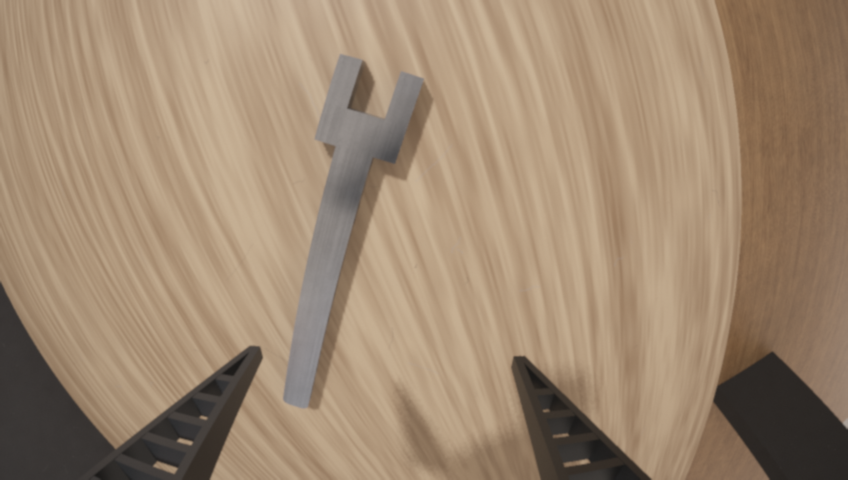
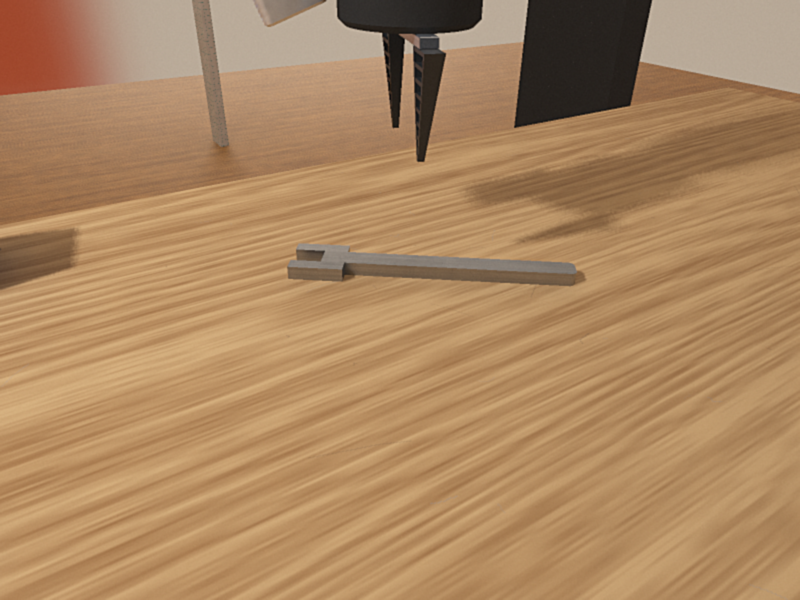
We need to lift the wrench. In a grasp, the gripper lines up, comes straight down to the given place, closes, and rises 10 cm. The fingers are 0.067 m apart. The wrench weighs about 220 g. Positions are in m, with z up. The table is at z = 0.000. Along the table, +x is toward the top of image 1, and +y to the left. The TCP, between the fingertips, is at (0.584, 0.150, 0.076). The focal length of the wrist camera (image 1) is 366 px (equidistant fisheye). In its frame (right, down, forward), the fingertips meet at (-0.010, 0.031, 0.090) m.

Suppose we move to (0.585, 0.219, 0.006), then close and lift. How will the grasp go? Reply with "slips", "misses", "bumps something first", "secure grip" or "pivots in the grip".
bumps something first

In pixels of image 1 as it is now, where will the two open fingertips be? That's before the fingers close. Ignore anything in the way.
(190, 248) and (317, 252)
